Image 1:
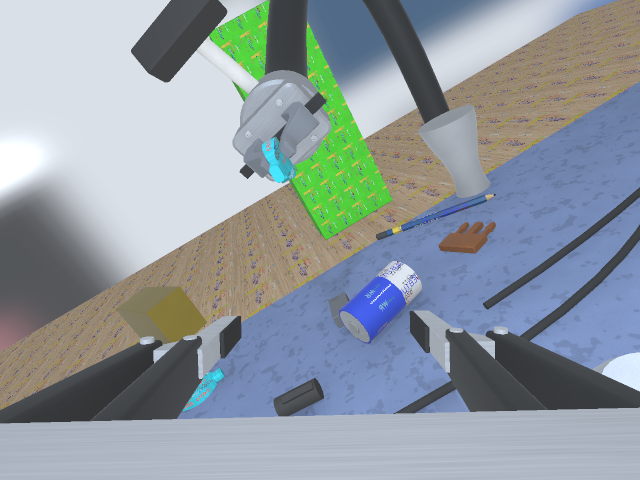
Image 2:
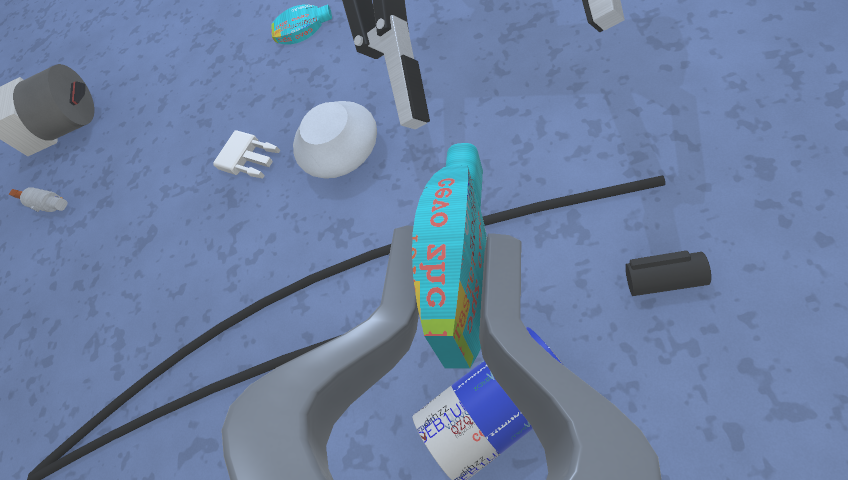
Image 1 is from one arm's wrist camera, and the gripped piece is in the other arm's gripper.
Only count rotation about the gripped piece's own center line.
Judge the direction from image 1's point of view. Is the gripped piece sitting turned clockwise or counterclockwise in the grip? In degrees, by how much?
Clockwise, 15 degrees

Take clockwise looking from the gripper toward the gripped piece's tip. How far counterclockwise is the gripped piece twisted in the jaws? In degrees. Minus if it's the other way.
15

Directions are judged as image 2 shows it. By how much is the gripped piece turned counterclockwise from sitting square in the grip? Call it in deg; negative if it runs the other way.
15

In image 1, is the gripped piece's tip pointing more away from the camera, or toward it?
Toward
